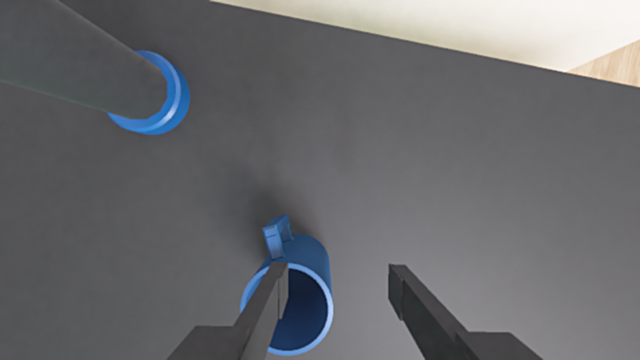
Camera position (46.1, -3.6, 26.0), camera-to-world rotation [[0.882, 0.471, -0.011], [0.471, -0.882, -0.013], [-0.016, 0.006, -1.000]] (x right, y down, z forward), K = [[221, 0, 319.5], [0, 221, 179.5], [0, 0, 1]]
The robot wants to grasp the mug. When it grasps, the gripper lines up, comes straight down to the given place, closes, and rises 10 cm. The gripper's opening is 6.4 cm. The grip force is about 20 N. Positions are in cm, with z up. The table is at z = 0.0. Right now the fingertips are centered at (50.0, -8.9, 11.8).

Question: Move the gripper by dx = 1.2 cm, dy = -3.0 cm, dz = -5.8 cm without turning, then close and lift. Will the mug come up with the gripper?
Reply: Yes

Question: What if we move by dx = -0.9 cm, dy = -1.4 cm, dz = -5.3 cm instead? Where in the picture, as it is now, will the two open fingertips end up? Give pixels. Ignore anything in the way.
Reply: (282, 260) and (354, 261)

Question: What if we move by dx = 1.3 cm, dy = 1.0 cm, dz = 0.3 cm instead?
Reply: (312, 277) and (415, 279)

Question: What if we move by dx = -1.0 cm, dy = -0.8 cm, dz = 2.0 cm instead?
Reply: (260, 299) and (376, 301)
